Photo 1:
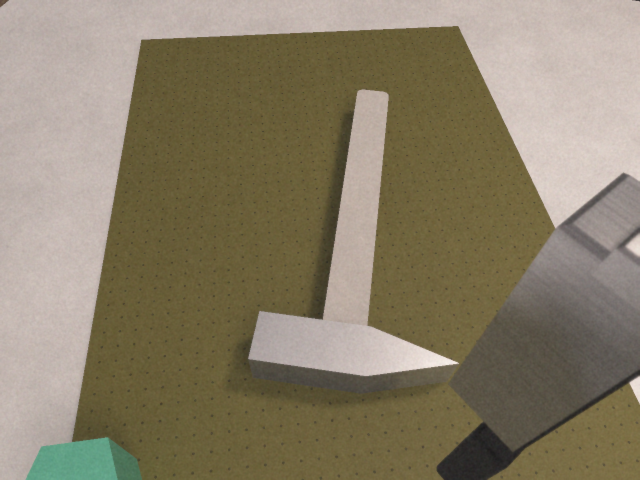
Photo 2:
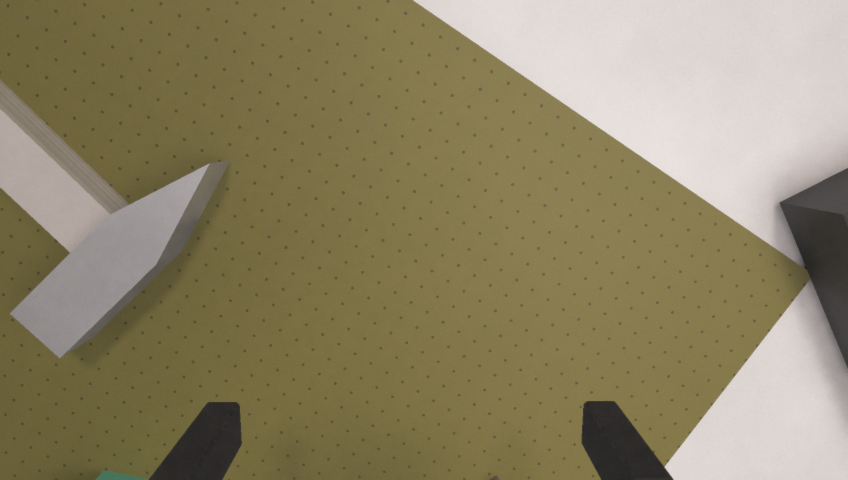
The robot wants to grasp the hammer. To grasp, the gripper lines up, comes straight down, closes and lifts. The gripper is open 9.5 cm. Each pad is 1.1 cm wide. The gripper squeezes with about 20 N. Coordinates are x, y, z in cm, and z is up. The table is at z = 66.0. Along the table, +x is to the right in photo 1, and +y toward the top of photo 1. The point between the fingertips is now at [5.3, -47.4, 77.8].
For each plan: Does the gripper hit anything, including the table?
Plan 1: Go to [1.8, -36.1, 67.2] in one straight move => Yes.
